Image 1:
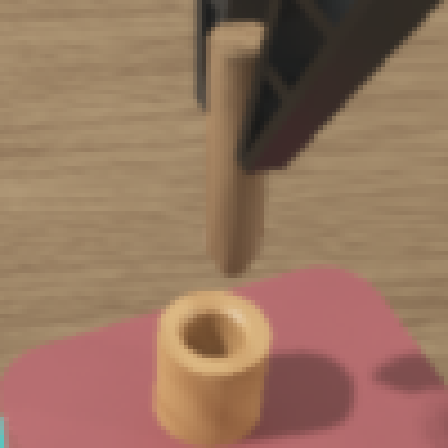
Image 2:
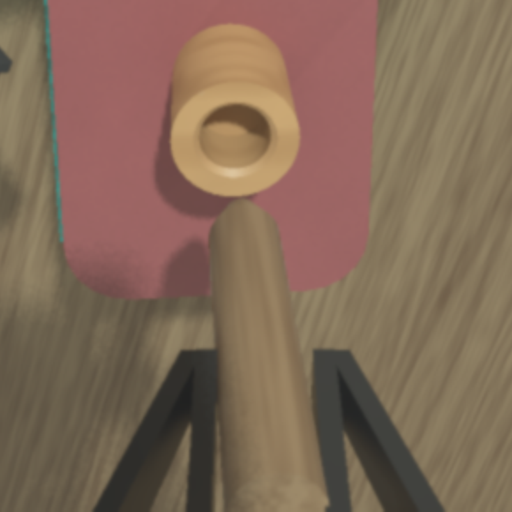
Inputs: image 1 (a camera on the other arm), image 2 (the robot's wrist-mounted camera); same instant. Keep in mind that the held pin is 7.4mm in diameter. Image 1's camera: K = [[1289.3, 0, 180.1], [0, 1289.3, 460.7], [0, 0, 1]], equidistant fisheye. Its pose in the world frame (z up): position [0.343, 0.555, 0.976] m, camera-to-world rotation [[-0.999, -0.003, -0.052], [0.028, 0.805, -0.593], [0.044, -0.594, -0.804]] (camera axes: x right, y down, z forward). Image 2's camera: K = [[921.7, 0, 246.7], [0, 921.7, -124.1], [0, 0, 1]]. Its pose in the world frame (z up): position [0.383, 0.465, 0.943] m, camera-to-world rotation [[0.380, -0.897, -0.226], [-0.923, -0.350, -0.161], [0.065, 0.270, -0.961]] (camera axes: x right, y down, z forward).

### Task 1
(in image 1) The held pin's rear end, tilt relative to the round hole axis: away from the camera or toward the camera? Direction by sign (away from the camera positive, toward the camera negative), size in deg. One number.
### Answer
-1
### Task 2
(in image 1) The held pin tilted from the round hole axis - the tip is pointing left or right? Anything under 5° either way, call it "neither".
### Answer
neither
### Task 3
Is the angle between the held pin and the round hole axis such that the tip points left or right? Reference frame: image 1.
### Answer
right
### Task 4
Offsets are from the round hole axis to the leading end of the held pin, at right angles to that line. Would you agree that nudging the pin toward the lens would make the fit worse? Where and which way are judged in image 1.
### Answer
No
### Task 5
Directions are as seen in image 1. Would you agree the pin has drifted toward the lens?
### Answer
No
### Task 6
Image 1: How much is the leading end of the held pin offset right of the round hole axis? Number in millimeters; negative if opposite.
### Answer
1.5
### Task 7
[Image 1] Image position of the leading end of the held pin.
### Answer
(232, 268)
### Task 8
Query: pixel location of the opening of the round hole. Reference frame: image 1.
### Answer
(214, 331)
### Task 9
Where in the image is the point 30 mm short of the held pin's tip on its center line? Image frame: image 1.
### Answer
(240, 84)
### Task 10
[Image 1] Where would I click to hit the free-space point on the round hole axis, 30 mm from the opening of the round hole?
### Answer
(230, 163)
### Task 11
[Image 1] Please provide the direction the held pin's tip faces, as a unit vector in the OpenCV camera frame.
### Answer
[0.00, 0.59, 0.81]
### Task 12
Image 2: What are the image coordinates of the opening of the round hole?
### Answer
(235, 140)
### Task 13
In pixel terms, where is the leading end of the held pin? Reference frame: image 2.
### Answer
(241, 212)
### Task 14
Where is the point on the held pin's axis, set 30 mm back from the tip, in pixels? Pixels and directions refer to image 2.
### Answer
(268, 442)
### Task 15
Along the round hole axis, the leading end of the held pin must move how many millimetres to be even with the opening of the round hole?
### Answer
11.5 mm
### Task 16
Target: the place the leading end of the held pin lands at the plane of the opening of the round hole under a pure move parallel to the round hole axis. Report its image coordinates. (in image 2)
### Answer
(235, 153)
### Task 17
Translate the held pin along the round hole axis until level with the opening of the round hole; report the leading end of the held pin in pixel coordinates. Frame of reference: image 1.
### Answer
(226, 328)
